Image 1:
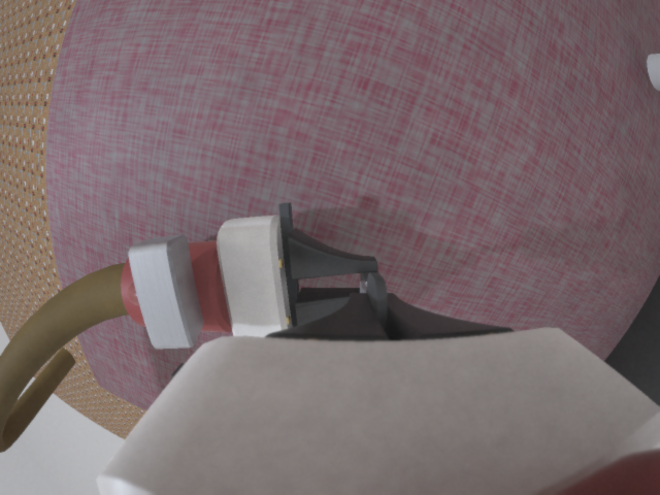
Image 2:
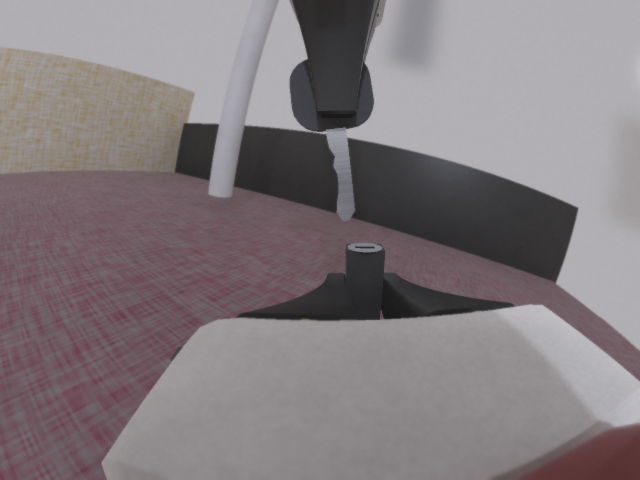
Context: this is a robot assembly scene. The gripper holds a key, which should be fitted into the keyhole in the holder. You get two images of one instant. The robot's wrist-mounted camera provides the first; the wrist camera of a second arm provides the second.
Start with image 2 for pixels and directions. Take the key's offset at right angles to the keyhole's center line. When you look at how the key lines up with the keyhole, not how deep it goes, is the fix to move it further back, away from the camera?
Yes
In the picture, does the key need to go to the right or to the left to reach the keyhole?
It needs to go to the right.
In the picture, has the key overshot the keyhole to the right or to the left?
It has overshot to the left.
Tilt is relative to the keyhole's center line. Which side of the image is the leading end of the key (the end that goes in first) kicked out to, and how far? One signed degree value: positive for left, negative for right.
-7°
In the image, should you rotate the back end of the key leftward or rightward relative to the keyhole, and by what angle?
Rightward, 7°
